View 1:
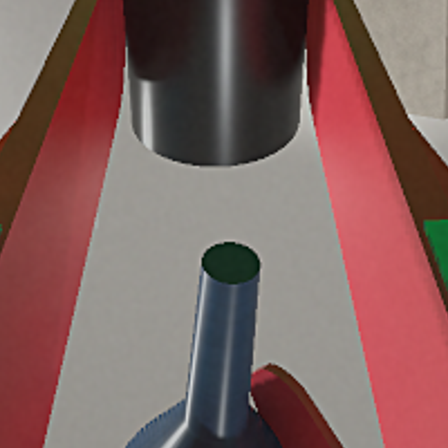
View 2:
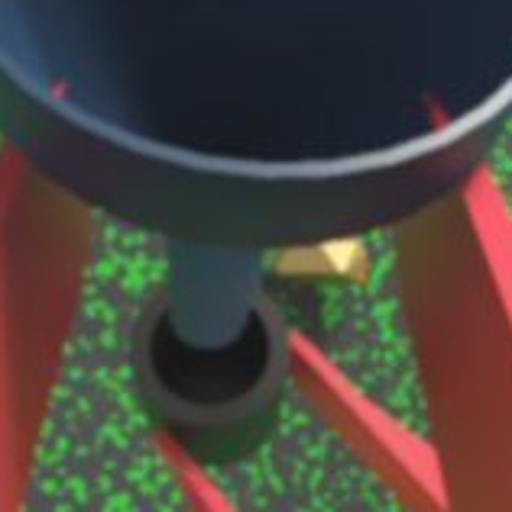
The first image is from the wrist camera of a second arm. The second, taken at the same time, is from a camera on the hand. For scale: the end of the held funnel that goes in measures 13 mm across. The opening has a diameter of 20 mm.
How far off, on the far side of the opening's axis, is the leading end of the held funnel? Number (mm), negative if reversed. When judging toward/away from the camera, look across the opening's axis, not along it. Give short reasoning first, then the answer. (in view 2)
View 2: leading end at x=208, y=312, opening at x=209, y=346
View 1: leading end at x=231, y=262, opening at x=216, y=115
Let g be the gap along the axis, d the offset away from view 2's camera, and s the offset to the right in view 2
s ≈ 0.1 mm
In view 2 it looks 4.7 mm out along the axis: 0.33 g + 0.95 d = 4.7
In view 1 it looks 25.6 mm out along the axis: 0.84 g - 0.45 d + 0.32 s = 25.6
Solving: g = 27.9 mm, d = -4.7 mm
Answer: -4.7
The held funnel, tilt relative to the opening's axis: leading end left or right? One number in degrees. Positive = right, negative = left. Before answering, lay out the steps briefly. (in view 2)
Leading end at x=208, y=312
50 mm back along its center line: x=235, y=109
If it were straight, that would be at x=195, y=113
The difference has a component of 40.1 px right
At about 11.16 px/mm, that's 40.1 / 11.16 = 3.6 mm
Its rear end leans asin(3.6 / 50) = 4° that way, so its leading end points left
Answer: -4
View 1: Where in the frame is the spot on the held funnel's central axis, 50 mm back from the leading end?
x=213, y=444
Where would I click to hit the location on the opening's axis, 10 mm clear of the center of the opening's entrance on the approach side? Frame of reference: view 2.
x=208, y=325
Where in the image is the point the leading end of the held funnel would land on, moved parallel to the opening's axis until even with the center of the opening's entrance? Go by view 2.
x=212, y=374
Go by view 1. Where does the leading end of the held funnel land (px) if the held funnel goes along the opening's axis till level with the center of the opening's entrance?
x=233, y=129
